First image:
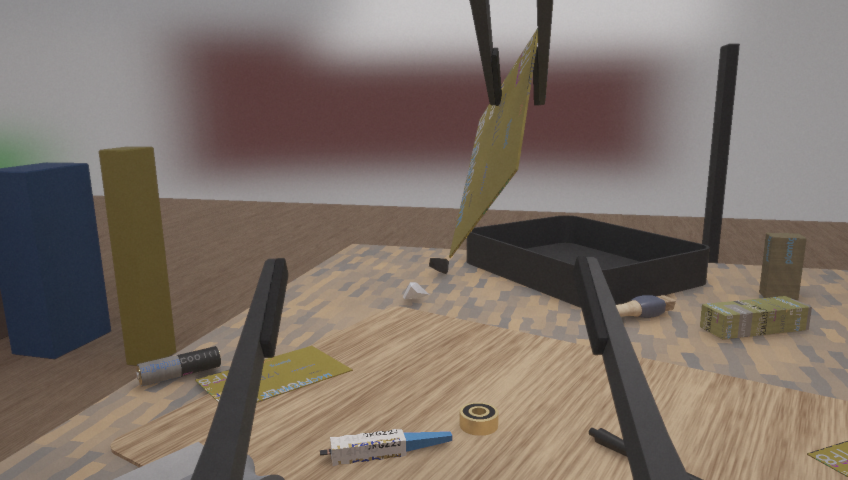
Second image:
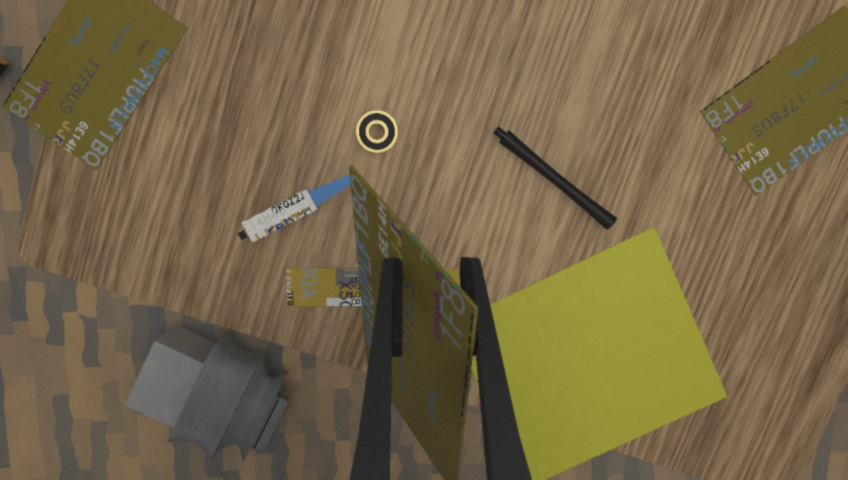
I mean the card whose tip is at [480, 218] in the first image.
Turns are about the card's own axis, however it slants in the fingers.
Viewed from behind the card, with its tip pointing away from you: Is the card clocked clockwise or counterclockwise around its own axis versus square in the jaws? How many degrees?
31° counterclockwise

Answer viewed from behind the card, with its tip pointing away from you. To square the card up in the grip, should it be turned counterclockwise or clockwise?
Clockwise

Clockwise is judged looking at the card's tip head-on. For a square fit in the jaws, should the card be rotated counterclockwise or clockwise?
Counterclockwise
